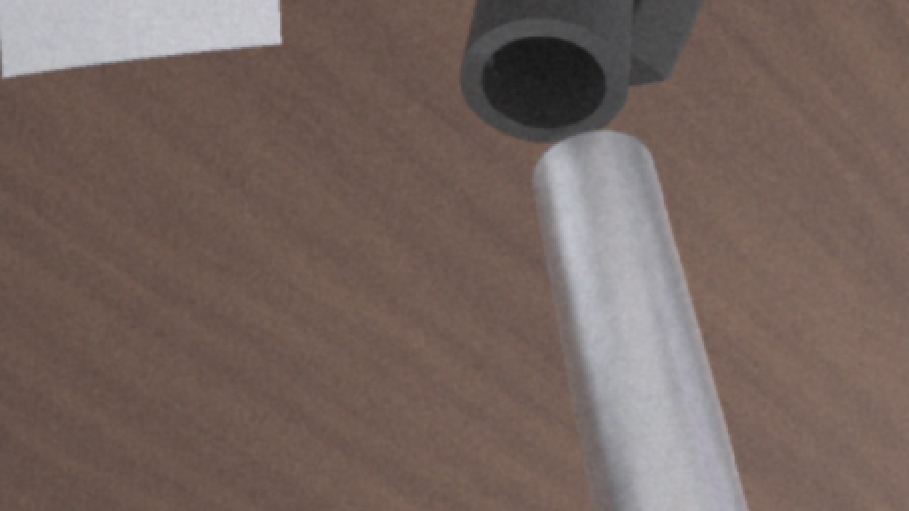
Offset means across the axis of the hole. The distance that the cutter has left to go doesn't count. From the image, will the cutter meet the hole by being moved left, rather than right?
Yes

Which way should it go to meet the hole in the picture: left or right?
Left

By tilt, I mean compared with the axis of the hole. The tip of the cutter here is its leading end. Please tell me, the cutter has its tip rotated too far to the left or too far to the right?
Too far to the left.

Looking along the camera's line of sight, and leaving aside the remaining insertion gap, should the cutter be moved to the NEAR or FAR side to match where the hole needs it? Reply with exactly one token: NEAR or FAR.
NEAR

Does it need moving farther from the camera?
No.

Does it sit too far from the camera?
Yes.
